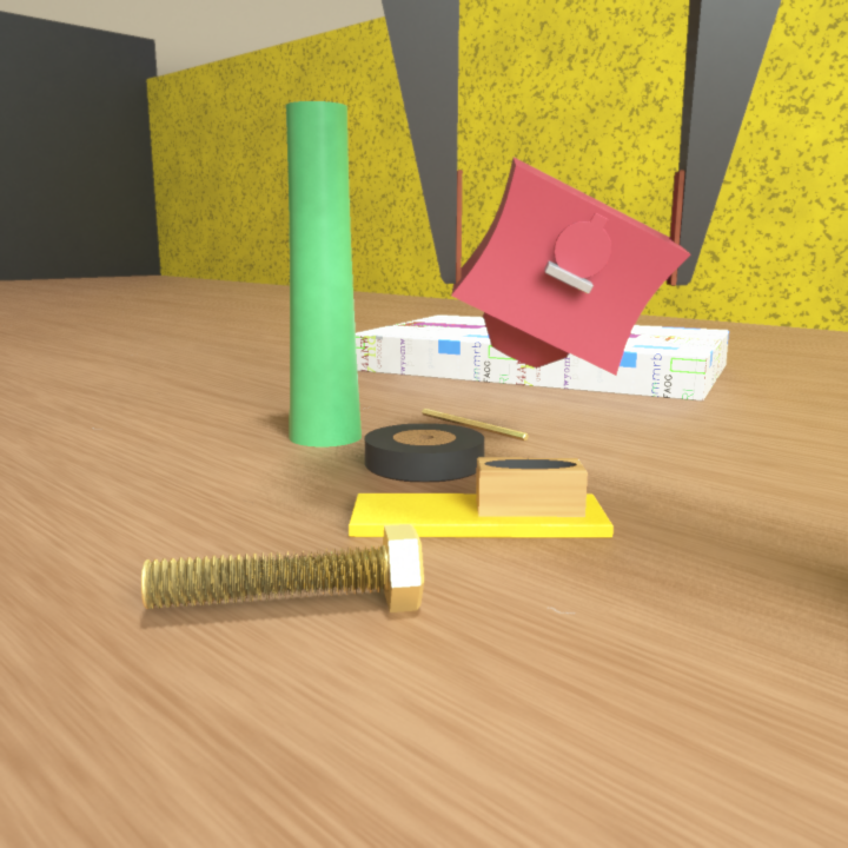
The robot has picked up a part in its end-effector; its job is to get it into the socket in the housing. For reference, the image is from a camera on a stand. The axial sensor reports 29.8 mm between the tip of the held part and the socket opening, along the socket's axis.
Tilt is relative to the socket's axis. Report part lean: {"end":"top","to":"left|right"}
{"end":"top","to":"right"}
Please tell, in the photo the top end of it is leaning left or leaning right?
right
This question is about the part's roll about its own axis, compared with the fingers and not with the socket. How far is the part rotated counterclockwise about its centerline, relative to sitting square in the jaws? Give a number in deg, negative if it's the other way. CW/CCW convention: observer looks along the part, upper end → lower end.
-2
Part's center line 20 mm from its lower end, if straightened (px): (516, 274)
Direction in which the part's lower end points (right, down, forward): [-0.43, 0.82, 0.38]
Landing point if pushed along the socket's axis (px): (510, 472)
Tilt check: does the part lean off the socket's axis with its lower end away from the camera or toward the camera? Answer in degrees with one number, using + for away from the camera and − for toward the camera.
+8
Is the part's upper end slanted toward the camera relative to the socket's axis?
Yes
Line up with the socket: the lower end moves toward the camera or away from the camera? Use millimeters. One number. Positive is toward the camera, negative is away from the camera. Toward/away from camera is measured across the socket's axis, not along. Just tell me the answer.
-8
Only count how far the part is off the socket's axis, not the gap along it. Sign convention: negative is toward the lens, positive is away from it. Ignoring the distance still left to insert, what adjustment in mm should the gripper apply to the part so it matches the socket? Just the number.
8
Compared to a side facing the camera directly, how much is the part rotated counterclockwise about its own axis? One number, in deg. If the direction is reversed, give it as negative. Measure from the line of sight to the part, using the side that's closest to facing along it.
+10
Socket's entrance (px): (530, 464)
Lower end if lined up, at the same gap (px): (534, 352)
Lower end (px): (514, 356)
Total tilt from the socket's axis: 27°
